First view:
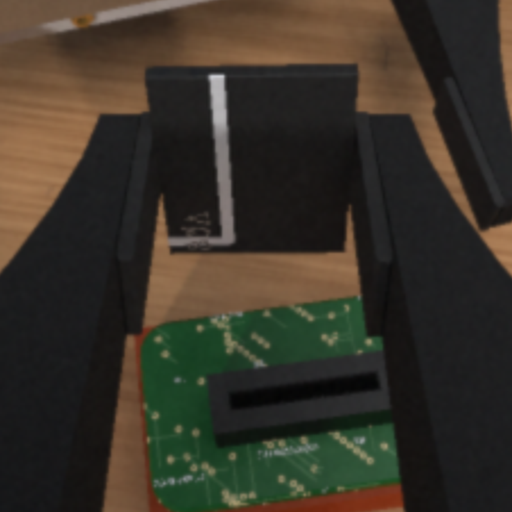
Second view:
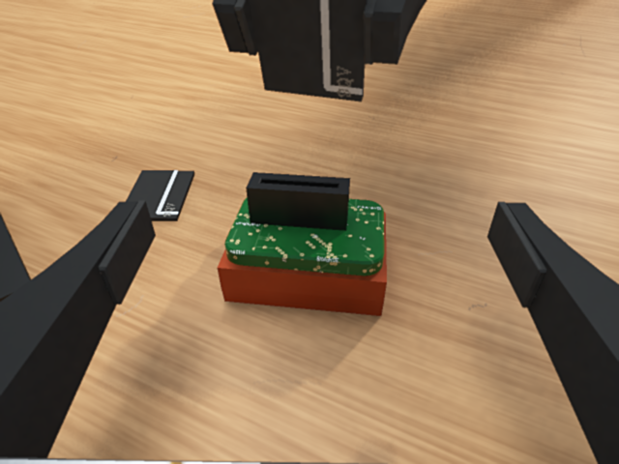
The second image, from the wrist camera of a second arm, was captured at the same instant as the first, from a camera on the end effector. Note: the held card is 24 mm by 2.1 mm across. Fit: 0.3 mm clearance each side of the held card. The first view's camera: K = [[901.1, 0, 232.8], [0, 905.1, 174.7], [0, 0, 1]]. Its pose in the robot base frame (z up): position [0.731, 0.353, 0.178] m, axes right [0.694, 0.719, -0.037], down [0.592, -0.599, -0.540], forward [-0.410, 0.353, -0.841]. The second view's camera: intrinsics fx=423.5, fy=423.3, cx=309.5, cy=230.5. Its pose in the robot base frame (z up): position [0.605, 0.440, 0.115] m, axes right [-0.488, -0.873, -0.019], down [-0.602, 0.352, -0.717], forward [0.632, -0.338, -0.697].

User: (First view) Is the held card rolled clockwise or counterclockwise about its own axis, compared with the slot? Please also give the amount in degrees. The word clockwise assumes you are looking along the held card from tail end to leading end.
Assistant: Clockwise, 8°
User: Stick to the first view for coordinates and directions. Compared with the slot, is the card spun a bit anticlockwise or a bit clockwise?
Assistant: clockwise
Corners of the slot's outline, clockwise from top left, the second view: [261, 178], [338, 183], [337, 187], [259, 182]
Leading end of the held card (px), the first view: [257, 248]
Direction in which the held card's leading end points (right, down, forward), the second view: [0.06, 0.58, 0.81]
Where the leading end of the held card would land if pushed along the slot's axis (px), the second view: [313, 207]
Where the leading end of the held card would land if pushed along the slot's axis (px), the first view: [256, 320]
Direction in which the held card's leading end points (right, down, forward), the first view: [0.04, 0.68, 0.73]
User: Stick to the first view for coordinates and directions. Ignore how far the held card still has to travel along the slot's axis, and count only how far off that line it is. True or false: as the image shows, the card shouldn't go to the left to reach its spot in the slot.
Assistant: True
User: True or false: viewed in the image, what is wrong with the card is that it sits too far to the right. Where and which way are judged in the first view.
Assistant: False
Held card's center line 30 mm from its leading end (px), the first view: [251, 83]
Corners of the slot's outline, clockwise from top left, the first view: [229, 392], [376, 372], [379, 388], [231, 409]
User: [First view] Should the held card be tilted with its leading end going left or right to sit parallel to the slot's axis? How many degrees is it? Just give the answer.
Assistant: Left, 3°
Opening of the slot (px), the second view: [298, 182]
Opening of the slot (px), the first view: [304, 390]
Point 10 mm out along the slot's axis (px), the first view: [307, 375]
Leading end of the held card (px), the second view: [313, 93]
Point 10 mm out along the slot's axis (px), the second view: [298, 154]
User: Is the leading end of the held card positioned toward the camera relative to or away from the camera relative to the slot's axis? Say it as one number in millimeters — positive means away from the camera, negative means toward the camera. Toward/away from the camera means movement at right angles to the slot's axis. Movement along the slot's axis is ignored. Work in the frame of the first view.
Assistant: 11
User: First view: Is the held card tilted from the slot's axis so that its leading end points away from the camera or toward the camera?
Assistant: Toward
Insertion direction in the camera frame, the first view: [0.02, 0.44, 0.90]
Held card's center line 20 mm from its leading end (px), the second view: [307, 10]
